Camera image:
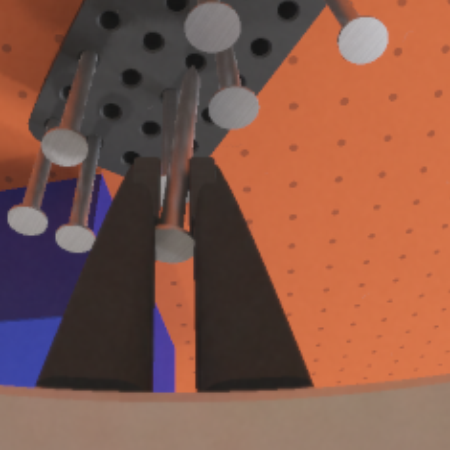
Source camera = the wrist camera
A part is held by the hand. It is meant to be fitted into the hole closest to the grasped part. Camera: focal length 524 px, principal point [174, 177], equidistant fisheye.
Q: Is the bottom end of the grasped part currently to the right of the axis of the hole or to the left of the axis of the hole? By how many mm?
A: left, 0.5 mm
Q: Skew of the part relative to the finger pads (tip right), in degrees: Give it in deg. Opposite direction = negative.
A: 6
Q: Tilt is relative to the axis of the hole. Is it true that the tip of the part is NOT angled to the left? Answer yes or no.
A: yes
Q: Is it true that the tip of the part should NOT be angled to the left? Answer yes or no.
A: no
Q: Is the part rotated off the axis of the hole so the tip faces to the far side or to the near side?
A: near side
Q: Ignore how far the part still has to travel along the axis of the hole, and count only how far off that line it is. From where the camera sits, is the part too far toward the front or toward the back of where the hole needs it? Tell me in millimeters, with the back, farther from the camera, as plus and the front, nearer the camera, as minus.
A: -1.5 mm
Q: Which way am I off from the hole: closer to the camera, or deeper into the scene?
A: Closer to the camera.
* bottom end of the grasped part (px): [193, 66]
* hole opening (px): [194, 63]
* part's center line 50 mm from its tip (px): [178, 175]
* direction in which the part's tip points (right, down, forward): [0.10, -0.70, 0.71]
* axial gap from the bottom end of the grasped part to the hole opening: 4.7 mm
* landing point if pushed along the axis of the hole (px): [192, 59]
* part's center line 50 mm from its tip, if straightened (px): [199, 167]
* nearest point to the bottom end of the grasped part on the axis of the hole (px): [195, 70]
